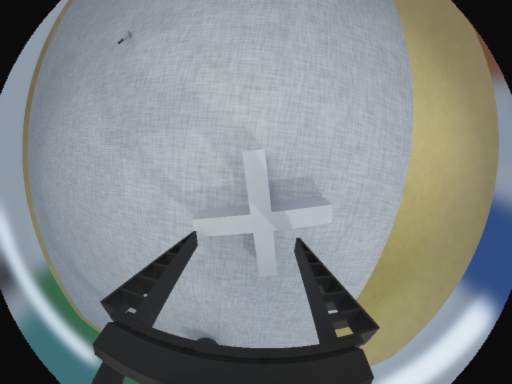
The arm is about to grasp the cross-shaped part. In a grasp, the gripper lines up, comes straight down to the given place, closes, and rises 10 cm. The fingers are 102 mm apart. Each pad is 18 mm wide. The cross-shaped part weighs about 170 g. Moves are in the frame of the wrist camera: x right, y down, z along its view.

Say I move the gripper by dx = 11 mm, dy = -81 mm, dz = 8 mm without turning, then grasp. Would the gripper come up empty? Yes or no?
No
